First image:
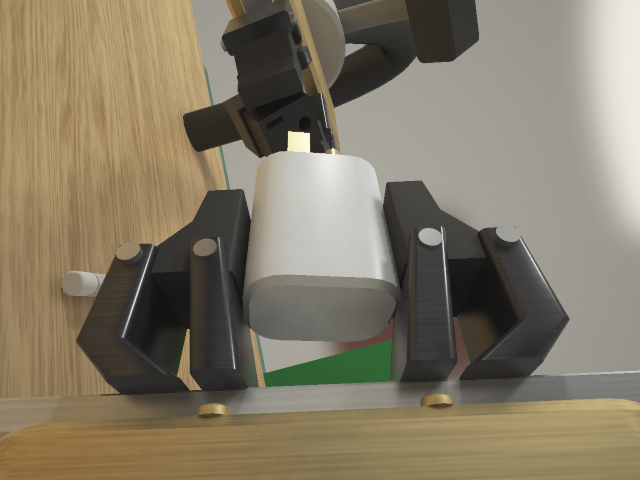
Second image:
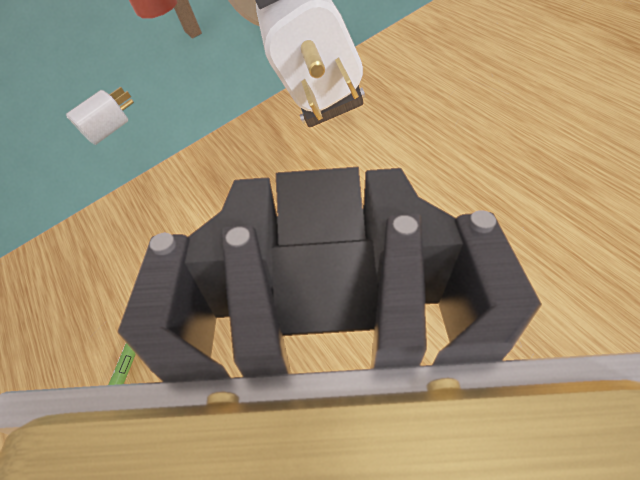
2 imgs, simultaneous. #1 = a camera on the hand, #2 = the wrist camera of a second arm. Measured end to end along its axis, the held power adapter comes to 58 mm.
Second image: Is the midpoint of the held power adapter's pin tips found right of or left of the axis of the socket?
right
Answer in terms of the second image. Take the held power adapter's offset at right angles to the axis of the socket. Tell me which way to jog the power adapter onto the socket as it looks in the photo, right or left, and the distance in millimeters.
Left, 4 millimeters
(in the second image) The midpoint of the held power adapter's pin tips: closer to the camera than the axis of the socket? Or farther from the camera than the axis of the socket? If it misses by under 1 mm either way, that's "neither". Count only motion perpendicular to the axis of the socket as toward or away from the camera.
farther
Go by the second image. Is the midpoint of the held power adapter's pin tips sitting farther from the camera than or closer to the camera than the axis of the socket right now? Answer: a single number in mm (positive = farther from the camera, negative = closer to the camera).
7
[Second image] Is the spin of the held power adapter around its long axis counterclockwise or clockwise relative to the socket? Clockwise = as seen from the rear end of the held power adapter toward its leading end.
clockwise
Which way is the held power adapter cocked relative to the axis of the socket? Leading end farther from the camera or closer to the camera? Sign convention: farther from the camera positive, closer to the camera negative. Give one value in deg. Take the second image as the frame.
-30.5
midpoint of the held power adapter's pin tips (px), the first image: [313, 152]
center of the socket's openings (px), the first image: [292, 131]
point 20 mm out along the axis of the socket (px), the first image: [317, 144]
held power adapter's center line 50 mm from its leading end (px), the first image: [319, 285]
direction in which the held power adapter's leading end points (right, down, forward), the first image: [-0.03, -0.76, 0.65]
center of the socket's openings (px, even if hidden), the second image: [318, 184]
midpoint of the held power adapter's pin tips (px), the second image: [326, 87]
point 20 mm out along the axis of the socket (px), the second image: [313, 114]
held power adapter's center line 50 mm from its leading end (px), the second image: [301, 25]
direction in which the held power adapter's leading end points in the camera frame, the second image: [0.17, 0.74, -0.65]
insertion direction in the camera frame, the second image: [0.06, 0.98, -0.17]
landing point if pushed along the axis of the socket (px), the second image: [334, 191]
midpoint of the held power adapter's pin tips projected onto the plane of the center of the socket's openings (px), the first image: [273, 129]
